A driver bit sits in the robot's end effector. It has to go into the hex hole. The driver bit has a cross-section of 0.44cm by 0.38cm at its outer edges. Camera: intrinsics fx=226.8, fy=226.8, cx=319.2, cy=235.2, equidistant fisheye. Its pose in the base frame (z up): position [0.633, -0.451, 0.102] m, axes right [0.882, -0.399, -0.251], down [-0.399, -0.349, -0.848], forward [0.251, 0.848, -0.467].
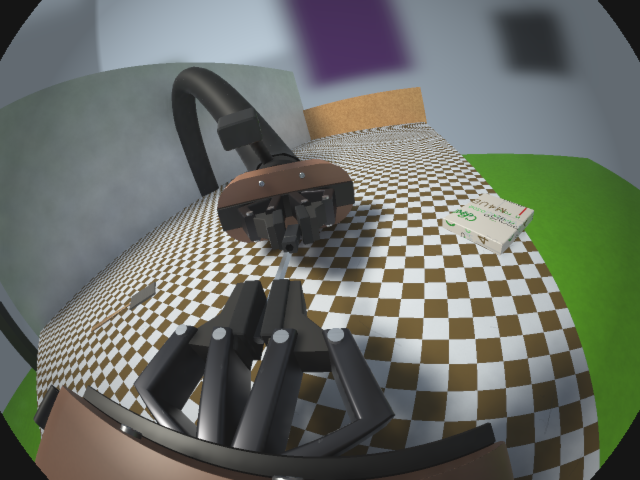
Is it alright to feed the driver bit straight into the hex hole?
Not yet. Tilt the driver bit's rear end 3 deg to the right and 4 deg nearer to the camera, pivoting on its tip. Turn it 4 deg clockwise, as seen from its rear end. Then slide it straight in.
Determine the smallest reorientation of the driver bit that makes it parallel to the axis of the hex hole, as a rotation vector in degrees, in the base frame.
[-1, 1, 4]
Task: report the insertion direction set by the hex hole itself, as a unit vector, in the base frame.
[0.41, 0.91, -0.05]
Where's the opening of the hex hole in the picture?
(289, 247)
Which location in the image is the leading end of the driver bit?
(287, 255)
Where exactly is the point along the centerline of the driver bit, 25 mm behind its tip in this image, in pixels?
(275, 289)
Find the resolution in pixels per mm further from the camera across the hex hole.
1.6
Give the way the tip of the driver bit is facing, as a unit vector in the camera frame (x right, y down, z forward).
[0.08, -0.48, 0.87]
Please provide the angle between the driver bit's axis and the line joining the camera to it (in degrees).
36 deg
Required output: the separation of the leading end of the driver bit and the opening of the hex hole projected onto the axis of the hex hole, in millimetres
7.8 mm
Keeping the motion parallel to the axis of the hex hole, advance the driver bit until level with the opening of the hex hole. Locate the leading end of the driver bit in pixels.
(289, 247)
